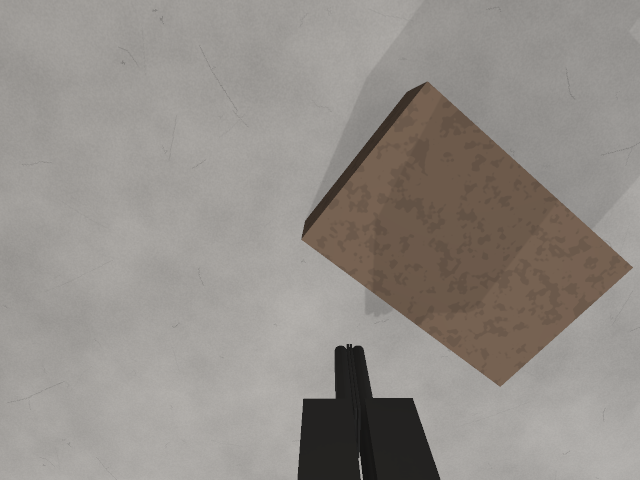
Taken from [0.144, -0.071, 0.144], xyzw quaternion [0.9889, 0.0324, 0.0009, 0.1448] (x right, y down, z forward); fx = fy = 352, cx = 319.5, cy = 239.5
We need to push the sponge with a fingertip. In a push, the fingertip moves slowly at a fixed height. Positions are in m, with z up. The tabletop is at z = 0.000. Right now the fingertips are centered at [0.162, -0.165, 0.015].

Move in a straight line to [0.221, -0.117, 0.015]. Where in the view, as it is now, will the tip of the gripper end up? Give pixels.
[511, 270]

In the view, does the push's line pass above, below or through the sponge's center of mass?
Below it

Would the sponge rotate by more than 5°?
Yes

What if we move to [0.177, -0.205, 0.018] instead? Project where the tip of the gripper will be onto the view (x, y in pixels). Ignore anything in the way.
[375, 447]

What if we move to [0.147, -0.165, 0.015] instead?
[313, 362]

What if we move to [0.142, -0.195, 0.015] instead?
[299, 419]

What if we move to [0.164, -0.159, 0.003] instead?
[352, 339]
